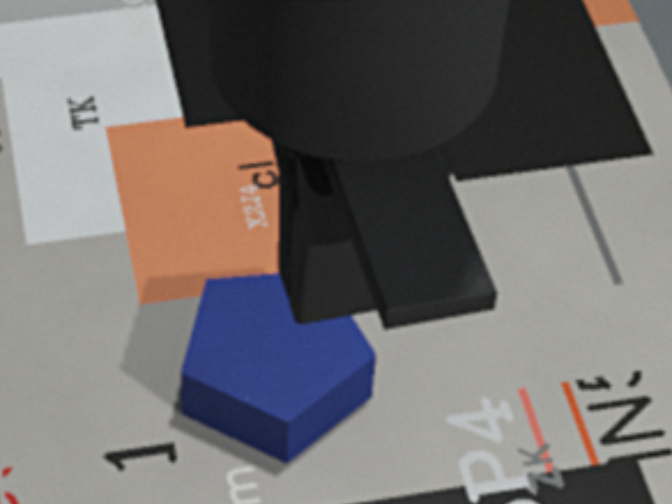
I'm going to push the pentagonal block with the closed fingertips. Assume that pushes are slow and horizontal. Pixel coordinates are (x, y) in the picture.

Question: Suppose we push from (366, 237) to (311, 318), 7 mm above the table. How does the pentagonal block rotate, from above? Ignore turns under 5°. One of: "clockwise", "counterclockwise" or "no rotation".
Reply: no rotation

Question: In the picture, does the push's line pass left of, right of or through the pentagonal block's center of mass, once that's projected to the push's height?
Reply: Through it

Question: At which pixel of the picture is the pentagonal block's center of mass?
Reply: (274, 359)
